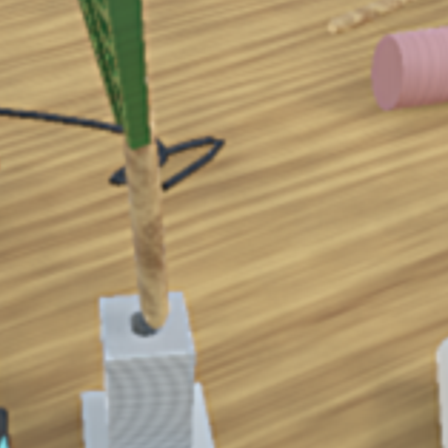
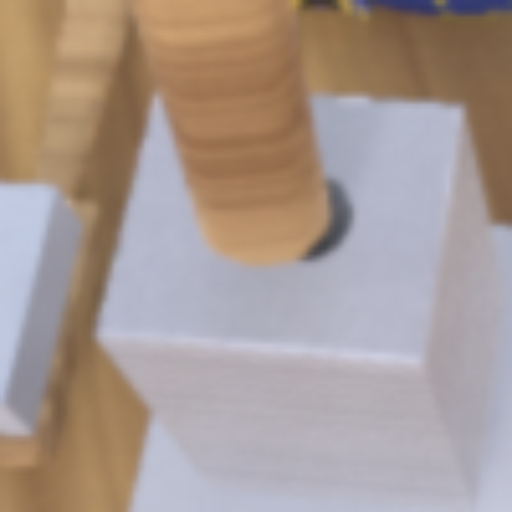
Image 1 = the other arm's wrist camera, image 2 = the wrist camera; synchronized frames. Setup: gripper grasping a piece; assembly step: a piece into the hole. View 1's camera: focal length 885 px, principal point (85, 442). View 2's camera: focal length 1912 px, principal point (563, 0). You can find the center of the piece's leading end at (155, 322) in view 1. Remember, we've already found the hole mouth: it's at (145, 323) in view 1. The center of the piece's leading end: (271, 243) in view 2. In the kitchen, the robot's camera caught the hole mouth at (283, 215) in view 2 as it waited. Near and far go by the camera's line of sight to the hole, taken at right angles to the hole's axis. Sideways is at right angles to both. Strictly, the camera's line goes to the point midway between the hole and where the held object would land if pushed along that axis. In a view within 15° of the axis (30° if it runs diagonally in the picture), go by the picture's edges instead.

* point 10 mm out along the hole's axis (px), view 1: (144, 289)
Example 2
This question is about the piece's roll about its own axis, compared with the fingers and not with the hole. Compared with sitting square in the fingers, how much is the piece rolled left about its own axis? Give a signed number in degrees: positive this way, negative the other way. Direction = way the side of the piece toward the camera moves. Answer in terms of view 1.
-5
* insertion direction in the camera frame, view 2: [0.06, 0.51, 0.86]
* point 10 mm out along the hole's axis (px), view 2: (256, 155)
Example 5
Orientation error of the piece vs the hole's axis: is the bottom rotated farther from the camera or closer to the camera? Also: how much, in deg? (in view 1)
closer, 4°
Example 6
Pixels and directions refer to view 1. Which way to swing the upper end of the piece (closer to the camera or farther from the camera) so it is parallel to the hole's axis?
closer
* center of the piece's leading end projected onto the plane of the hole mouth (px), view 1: (155, 323)
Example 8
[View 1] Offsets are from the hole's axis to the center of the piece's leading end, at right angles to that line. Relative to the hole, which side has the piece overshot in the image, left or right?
Right
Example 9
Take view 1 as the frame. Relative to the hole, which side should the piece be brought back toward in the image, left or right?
Left
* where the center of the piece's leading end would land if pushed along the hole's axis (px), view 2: (272, 245)
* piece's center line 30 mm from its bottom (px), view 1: (145, 207)
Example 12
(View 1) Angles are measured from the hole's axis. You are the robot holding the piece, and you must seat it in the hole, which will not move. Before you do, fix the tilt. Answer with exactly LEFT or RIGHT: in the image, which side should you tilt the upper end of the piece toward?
RIGHT
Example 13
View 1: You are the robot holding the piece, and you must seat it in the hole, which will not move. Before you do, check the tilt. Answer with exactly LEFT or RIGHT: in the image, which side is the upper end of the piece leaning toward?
LEFT
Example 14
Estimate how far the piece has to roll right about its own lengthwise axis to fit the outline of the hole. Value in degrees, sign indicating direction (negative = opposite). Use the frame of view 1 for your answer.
-14
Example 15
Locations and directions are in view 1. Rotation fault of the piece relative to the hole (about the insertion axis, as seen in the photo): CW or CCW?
CCW
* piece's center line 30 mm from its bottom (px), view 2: (216, 18)
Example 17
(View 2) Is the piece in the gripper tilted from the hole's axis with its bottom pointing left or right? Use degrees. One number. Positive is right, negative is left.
-5
